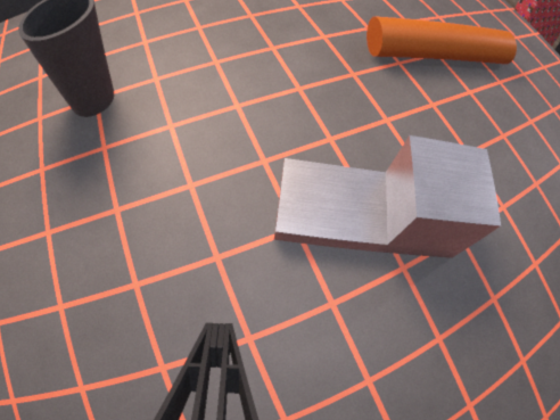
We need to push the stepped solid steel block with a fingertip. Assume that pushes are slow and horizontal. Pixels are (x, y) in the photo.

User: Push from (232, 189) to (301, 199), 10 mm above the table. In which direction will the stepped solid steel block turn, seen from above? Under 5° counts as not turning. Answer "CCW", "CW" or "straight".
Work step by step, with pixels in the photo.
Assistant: In the photo, it goes mostly right.
The center of mass is at (409, 203). Projected to the push's height, it's at (401, 212).
The push's line passes through the center of mass.
Pushing right, through the center of mass, slides it with almost no turn.
Answer: straight
